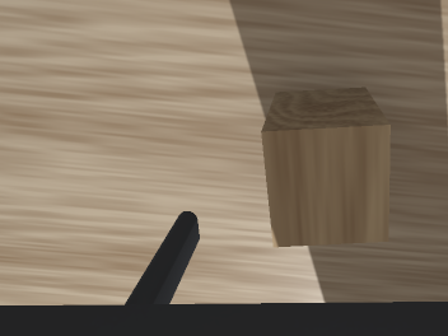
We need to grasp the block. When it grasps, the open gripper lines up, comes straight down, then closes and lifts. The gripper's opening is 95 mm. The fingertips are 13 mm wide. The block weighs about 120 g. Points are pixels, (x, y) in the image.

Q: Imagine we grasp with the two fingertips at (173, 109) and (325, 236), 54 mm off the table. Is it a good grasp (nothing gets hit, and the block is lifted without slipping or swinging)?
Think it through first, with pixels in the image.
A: Way in: clear.
The fingers overlap it by 16 mm from their tips.
They meet a corner or a slope.
That's too steep for friction to hold.
Answer: No
